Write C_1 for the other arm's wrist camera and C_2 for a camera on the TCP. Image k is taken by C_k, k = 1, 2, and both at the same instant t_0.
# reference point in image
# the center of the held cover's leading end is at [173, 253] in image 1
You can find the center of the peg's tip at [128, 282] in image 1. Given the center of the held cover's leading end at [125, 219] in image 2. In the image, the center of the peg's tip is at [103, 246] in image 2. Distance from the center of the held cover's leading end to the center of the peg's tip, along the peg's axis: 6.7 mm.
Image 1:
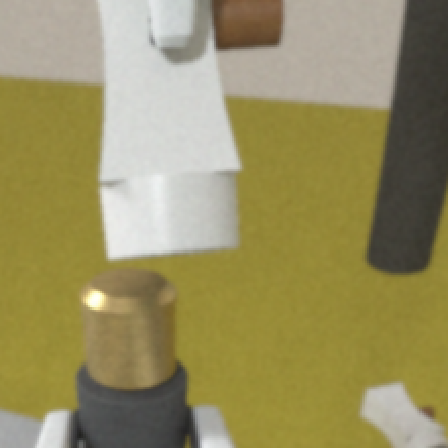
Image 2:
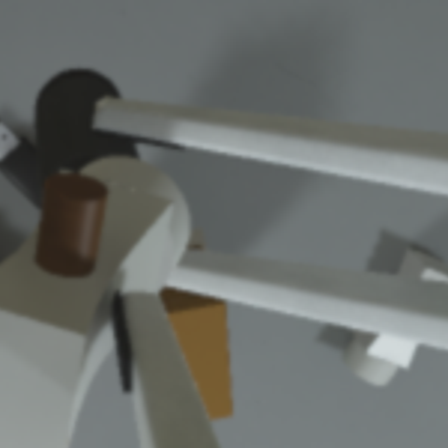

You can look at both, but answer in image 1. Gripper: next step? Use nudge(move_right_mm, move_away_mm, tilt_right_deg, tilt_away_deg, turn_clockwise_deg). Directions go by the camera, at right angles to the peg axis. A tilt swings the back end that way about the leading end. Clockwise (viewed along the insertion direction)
nudge(-9.1, 2.1, 4, -21, 0)
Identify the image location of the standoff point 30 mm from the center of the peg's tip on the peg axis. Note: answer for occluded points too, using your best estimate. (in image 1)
[122, 120]
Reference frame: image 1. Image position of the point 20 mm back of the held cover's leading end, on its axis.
[164, 142]
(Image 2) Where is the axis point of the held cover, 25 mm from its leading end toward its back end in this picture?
[85, 275]
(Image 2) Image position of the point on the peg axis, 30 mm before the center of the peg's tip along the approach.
[115, 317]
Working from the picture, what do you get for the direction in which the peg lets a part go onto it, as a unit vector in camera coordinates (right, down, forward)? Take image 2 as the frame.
[-0.07, -0.52, 0.85]
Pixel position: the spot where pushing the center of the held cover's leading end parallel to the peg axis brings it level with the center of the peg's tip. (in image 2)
[122, 206]
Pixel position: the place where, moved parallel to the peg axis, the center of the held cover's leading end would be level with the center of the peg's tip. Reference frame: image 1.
[173, 286]
